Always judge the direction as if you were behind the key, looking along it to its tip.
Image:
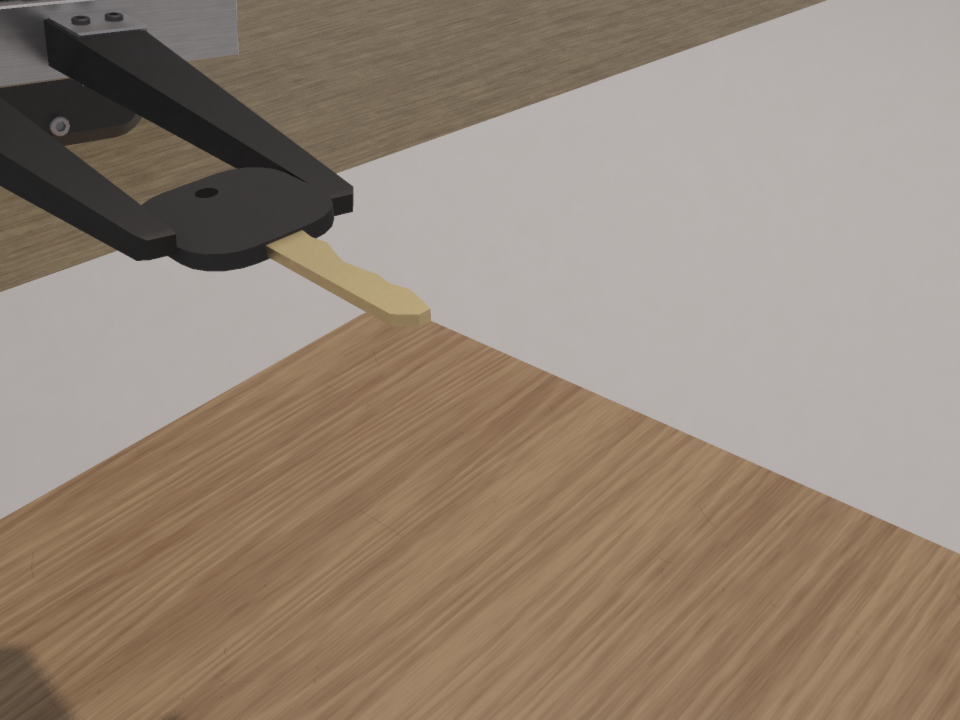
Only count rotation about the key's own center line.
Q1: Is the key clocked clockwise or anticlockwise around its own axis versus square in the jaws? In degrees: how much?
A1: 7° clockwise

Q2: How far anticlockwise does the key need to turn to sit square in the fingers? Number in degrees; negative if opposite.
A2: 7
